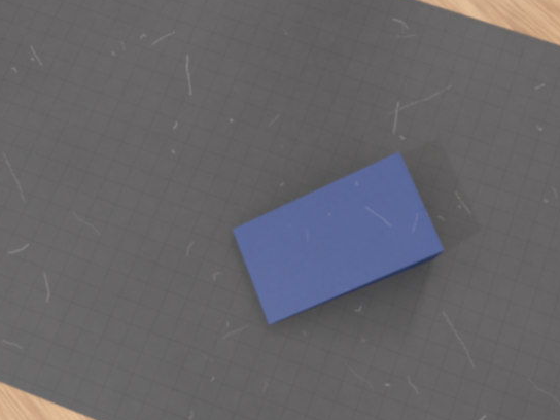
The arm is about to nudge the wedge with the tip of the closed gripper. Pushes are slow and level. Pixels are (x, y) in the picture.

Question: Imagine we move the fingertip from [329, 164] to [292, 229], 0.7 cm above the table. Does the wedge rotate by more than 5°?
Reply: Yes
